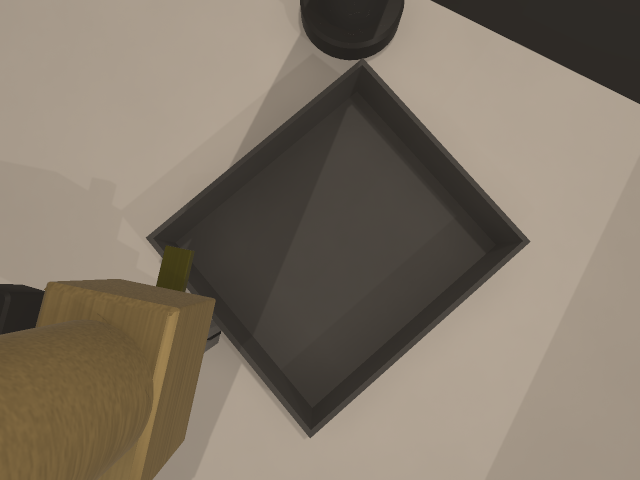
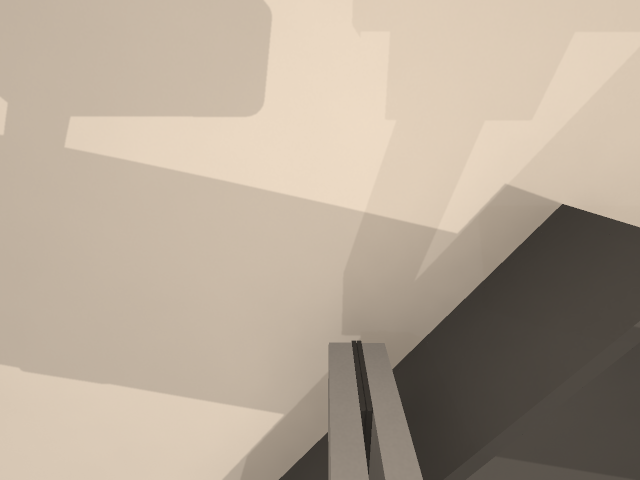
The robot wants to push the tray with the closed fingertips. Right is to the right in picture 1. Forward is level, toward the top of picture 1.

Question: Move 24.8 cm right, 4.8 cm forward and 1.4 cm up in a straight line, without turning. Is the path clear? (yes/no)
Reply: no
